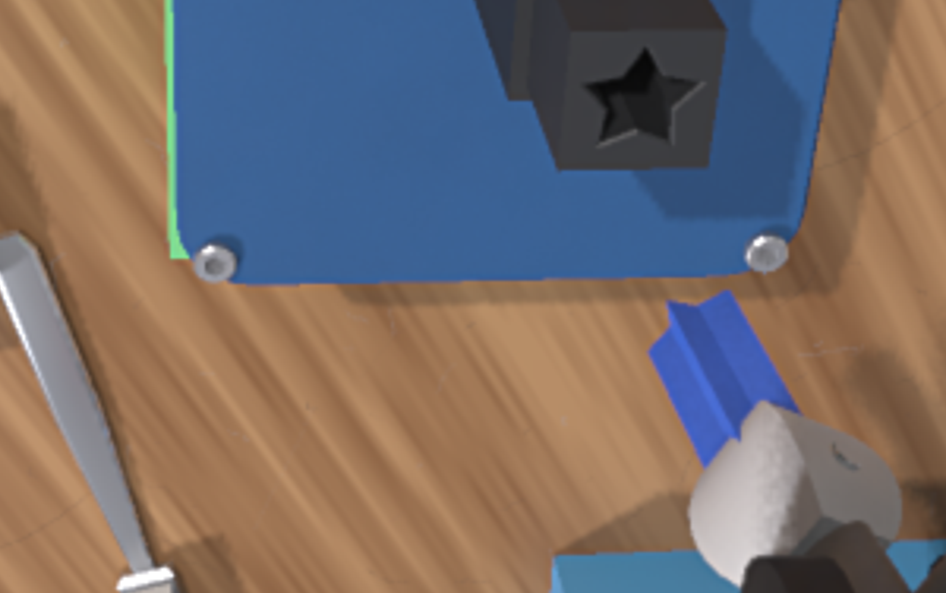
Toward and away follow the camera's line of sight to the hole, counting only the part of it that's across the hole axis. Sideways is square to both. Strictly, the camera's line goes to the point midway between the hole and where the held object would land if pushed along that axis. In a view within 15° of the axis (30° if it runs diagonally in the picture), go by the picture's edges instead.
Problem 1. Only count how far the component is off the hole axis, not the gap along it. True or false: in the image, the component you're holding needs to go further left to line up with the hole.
False
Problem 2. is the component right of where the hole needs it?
no
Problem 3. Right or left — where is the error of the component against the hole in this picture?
Left
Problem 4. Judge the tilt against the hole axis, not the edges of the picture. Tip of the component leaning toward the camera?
Yes
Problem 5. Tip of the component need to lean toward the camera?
No
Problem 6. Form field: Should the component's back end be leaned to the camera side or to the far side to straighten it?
The back end should be leaned 2° to the camera side.
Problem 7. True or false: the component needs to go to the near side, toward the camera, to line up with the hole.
True
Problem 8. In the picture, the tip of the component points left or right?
left
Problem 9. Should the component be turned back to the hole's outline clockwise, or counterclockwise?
counterclockwise
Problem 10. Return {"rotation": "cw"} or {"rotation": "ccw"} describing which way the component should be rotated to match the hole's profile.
{"rotation": "ccw"}
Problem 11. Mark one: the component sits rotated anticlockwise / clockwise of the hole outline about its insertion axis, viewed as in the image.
clockwise
